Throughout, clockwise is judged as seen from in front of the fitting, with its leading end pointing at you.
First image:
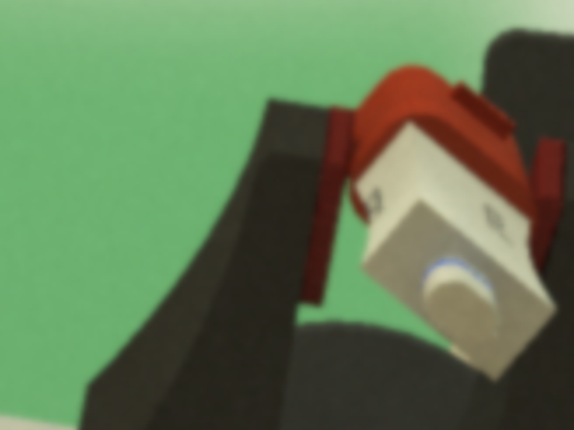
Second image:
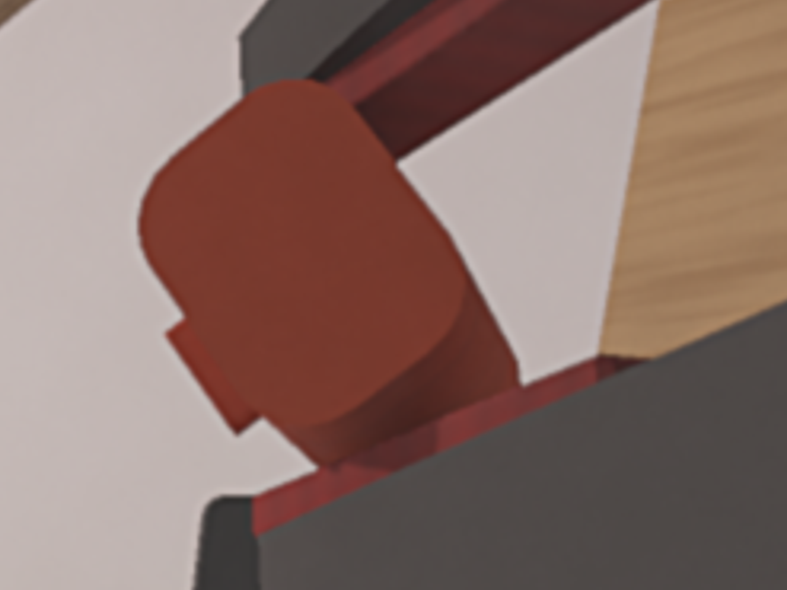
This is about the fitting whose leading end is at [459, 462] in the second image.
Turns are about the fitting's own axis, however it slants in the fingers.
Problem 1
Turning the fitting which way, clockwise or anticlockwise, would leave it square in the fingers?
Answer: anticlockwise
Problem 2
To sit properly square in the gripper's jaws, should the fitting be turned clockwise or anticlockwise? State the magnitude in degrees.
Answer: anticlockwise, 32°
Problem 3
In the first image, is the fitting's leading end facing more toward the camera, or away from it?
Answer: toward
